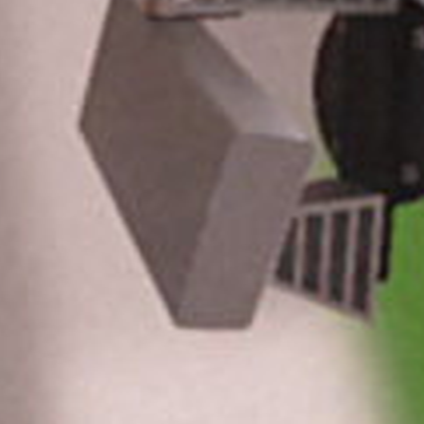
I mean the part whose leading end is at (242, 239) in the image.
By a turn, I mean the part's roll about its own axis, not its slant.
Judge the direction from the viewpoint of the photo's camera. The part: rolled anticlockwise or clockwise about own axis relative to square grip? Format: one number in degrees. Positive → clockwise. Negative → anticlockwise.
11

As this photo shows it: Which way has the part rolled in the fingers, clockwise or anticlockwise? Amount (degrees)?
clockwise, 11 degrees

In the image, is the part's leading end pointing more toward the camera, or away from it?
toward

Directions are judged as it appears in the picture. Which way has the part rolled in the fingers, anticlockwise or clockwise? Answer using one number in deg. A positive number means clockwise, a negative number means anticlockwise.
11
